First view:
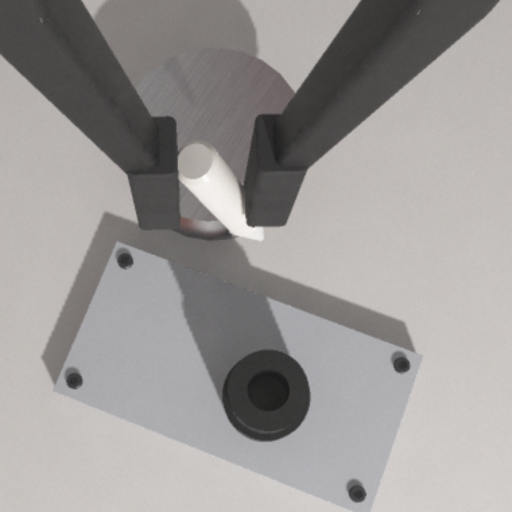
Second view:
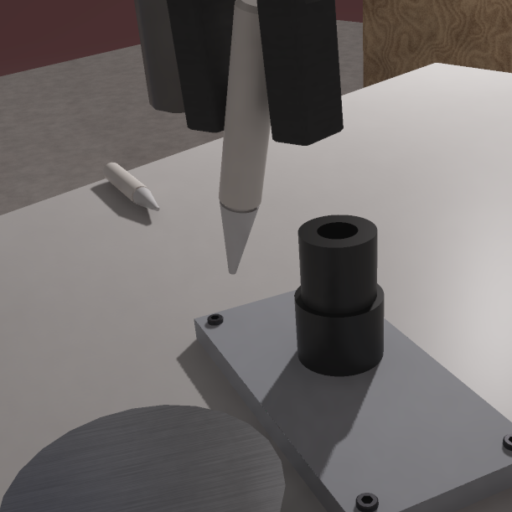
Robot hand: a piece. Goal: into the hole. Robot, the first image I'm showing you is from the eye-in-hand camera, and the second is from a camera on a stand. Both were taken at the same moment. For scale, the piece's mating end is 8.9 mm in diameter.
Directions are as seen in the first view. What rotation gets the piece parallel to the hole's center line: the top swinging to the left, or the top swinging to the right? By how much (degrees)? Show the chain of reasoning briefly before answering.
Leading end at (260, 237)
50 mm back along its center line: (211, 180)
If it were straight, that would be at (266, 173)
The difference has a component of 55.3 px to the left
At about 4.73 px/mm, that's 55.3 / 4.73 = 11.7 mm
Its top leans asin(11.7 / 50) = 14° that way, so its leading end points to the right
Final answer: Right, 14°
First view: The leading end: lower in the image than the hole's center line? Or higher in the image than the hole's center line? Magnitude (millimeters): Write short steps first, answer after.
Leading end at (260, 237), hole at (268, 389)
Gap along the axis ≈ 4.7 mm
Pushed straight in, it lands at (260, 242)
Its miss has a component of 147.6 px toward the top of the picture
Scale that way ≈ 3.63 px/mm
Offset = 147.6 / 3.63 = 40.7 mm
Final answer: Higher, 40.7 mm
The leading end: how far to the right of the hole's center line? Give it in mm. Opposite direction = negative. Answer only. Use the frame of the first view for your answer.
-1.6
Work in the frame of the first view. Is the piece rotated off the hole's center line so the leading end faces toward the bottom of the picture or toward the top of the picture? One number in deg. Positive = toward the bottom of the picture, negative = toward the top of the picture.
-1
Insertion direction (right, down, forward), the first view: [0.04, 0.21, 0.98]
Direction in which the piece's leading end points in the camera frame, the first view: [0.27, 0.19, 0.94]
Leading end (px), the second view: (232, 272)
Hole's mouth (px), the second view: (337, 230)
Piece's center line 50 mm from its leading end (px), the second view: (253, 64)
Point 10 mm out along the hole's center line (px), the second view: (336, 196)
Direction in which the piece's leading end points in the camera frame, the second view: [-0.14, 0.76, 0.63]
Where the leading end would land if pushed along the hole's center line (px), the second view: (234, 289)
